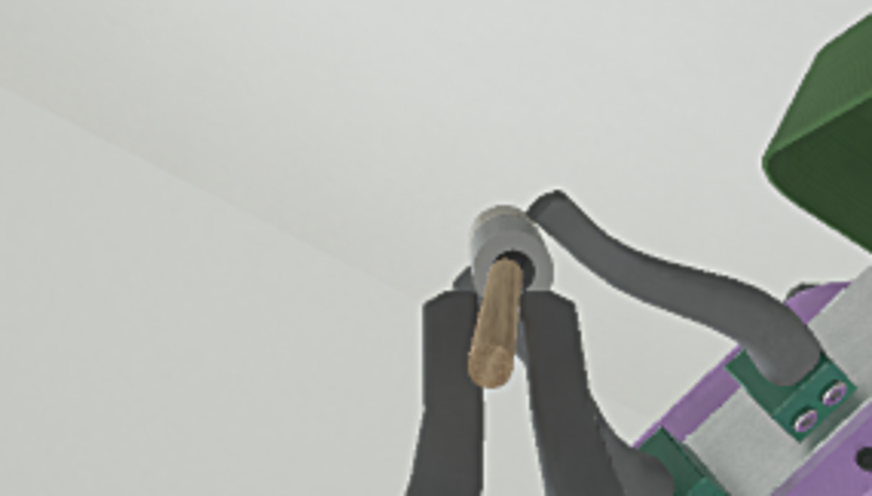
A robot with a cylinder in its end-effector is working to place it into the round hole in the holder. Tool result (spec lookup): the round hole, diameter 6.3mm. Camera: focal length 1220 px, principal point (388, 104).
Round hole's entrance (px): (513, 272)
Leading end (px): (505, 275)
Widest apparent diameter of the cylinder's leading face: 33 px
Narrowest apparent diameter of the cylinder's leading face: 32 px
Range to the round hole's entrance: 17.7 cm
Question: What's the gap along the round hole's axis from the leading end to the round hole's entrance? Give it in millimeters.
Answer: Can't tell exactly when looking along the axis: roughly 0 to 12 mm. A look from the side would help.
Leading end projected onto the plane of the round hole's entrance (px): (502, 265)
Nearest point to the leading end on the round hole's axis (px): (516, 282)
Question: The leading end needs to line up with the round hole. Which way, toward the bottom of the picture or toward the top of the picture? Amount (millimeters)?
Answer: 0.9 mm down
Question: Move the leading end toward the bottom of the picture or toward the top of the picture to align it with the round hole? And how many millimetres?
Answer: 0.9 mm down
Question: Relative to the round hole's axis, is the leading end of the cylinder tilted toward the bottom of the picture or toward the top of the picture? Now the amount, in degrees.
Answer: 0°
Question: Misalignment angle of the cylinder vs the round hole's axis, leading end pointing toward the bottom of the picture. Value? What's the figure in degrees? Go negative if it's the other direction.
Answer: 0
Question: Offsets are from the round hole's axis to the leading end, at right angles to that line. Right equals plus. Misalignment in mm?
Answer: -1.5 mm
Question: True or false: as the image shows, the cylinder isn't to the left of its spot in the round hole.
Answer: False
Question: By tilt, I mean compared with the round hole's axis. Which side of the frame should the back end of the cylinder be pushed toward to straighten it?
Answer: Right
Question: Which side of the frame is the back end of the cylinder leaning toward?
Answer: Left
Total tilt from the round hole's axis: 5°
